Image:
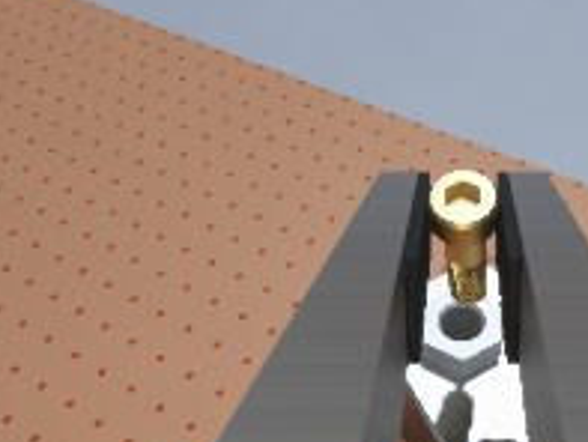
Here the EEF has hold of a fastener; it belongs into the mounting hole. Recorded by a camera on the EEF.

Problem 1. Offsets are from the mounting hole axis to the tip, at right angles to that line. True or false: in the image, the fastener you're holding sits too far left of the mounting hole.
False

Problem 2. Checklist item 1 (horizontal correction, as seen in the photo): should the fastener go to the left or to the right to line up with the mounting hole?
Left

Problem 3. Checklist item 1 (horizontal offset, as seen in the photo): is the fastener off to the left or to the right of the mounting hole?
Right

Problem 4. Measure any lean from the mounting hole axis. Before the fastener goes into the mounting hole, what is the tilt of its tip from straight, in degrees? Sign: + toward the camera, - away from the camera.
-6°

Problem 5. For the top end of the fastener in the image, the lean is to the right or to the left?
left

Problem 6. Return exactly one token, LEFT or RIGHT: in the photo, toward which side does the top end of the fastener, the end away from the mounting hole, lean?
LEFT

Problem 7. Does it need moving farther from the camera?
Yes.

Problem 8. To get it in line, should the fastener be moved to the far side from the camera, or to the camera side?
To the far side from the camera, 3 mm.
